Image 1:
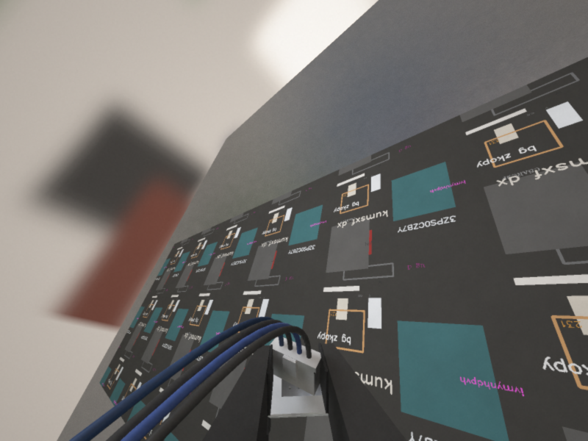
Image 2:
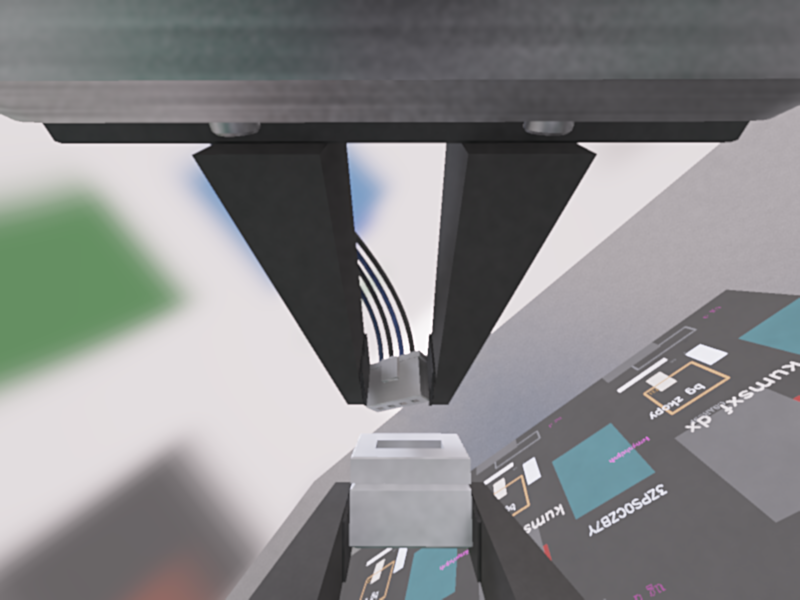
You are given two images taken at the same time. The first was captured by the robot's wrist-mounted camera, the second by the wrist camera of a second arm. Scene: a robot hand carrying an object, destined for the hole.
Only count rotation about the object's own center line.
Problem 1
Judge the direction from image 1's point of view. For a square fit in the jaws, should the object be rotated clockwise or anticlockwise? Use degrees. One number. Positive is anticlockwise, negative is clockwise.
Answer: 31

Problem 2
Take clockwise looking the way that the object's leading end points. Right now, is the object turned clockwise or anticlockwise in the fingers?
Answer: Clockwise
